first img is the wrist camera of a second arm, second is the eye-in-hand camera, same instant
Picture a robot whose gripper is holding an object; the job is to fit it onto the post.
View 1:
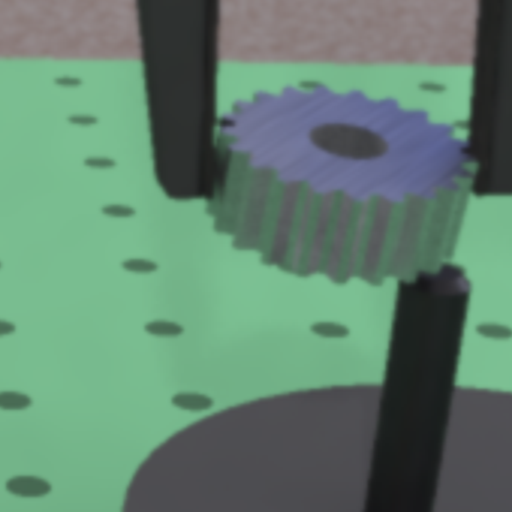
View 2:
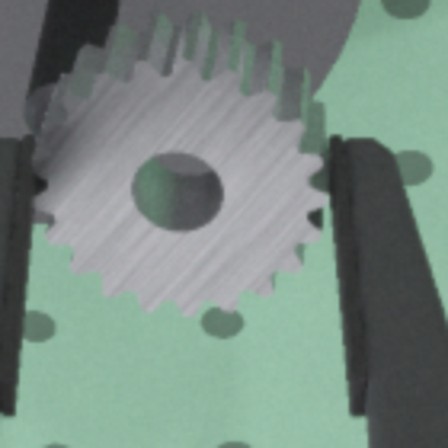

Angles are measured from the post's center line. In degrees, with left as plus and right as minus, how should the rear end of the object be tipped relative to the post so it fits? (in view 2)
-4°
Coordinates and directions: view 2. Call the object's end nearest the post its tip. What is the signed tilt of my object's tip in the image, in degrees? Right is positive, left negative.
4°
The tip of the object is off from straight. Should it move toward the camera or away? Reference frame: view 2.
toward
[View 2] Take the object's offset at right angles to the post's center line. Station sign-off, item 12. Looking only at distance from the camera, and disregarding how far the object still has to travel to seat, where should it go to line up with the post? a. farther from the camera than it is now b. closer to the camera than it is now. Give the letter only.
a
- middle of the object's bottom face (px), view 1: (330, 222)
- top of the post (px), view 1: (436, 271)
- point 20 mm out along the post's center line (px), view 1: (464, 99)
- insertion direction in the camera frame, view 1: [-0.03, 0.88, 0.48]
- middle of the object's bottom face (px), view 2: (188, 137)
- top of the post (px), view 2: (61, 122)
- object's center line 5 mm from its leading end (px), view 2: (183, 164)
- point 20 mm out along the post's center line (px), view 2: (35, 256)
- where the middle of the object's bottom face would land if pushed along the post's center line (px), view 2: (192, 94)
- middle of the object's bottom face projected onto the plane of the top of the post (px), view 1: (322, 279)
